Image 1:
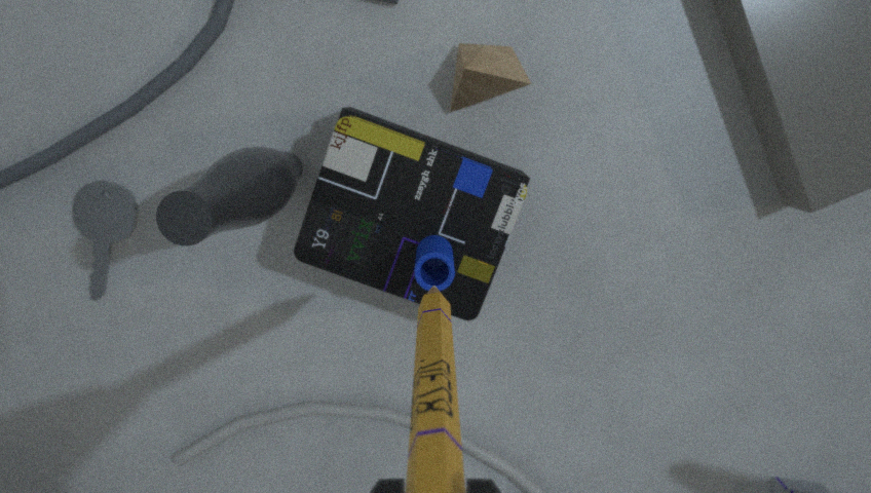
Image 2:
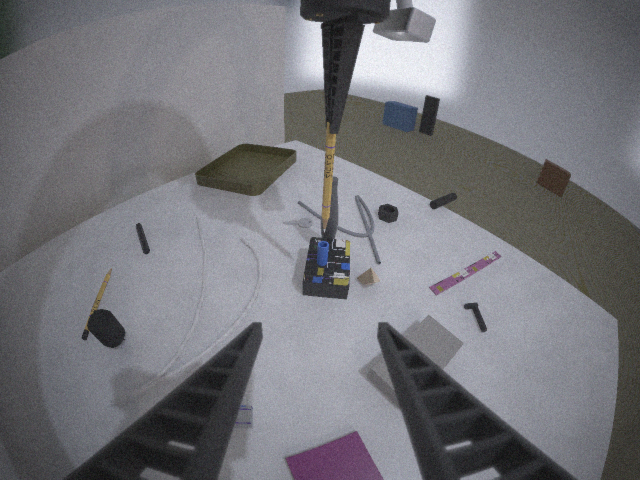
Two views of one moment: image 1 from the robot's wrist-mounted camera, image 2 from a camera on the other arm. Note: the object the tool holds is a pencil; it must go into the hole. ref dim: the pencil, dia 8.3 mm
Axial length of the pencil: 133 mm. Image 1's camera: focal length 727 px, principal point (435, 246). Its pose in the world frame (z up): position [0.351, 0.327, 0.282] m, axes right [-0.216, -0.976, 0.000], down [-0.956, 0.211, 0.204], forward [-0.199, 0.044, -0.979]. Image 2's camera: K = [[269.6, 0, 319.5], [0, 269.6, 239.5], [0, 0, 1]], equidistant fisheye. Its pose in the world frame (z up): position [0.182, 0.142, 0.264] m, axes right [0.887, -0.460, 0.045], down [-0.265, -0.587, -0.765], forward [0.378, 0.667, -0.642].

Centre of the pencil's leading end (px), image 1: (434, 286)
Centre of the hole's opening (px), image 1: (434, 272)
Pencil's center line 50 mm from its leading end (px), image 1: (434, 346)
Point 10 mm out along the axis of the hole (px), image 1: (434, 280)
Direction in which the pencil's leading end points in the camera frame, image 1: [0.00, -0.20, 0.98]
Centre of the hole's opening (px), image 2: (323, 244)
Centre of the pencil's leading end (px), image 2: (324, 232)
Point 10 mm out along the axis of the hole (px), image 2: (323, 237)
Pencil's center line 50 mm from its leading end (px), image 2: (327, 191)
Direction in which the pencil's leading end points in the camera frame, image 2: [-0.05, 0.76, 0.64]
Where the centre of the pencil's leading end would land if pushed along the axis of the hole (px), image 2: (323, 244)
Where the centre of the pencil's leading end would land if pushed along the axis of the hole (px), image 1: (434, 272)
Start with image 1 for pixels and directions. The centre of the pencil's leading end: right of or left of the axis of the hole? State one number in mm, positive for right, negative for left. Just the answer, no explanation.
0
